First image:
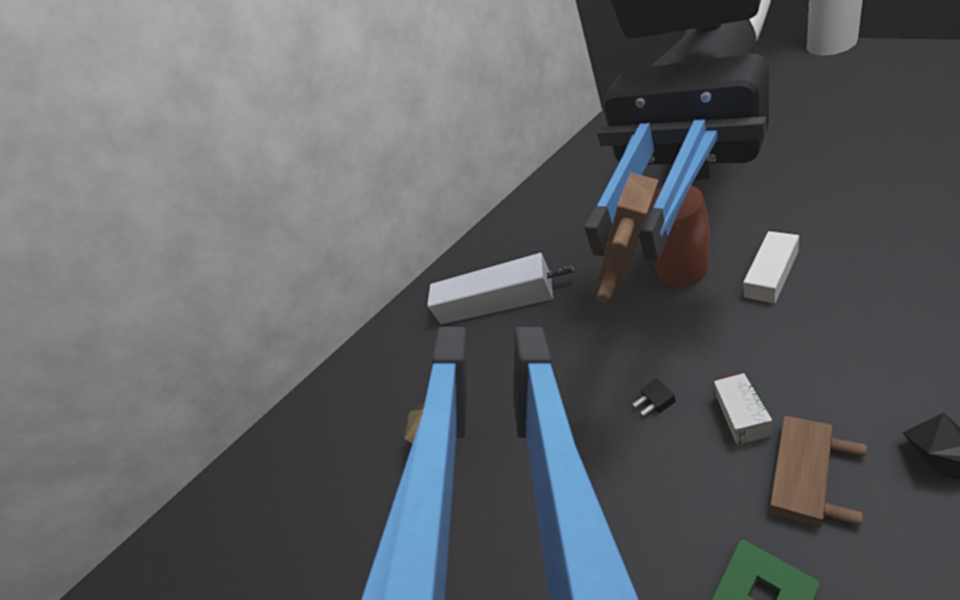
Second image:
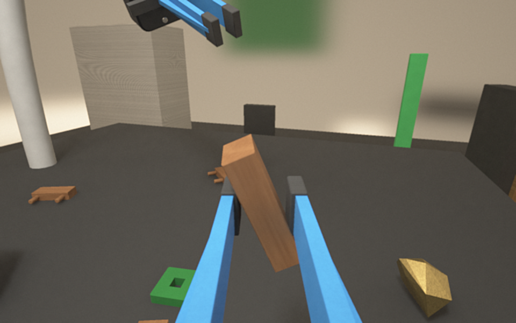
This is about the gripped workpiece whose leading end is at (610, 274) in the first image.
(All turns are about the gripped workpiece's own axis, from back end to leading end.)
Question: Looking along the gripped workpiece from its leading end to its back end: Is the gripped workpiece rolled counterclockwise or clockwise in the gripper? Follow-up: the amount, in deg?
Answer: clockwise, 22°
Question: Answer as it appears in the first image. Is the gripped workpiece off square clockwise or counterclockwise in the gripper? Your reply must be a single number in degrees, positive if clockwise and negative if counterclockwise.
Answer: 22
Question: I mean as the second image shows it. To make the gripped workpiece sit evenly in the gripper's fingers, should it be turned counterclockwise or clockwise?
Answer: clockwise
